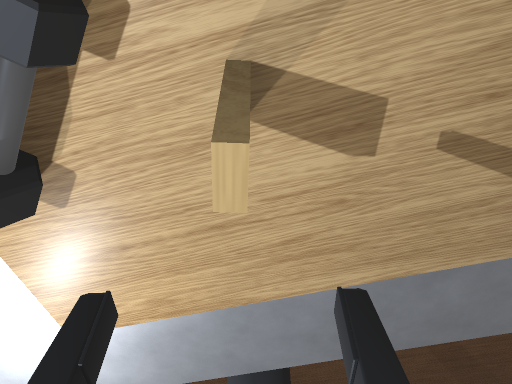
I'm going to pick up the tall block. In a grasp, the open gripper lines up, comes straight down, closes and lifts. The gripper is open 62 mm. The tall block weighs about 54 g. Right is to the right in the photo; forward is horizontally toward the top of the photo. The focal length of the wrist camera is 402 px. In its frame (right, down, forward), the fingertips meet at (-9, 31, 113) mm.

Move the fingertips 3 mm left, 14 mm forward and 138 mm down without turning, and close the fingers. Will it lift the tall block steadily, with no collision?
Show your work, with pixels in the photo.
Open fingertips: (175, 82) and (290, 79)
Their height above the table: 77 mm
Way in: clear.
Between the pads: nothing. They close 6 mm to the side of it.
Answer: No

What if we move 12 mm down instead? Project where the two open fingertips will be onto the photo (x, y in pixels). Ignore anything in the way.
(125, 271) and (328, 267)

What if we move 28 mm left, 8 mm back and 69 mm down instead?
(98, 187) and (241, 185)

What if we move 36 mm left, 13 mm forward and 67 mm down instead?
(66, 147) and (221, 144)

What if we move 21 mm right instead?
(190, 302) and (411, 298)

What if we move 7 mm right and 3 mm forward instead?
(139, 295) and (362, 291)

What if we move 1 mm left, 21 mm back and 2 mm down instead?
(126, 340) and (322, 337)

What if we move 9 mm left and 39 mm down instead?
(121, 215) and (292, 212)

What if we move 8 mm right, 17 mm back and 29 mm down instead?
(168, 271) and (338, 268)
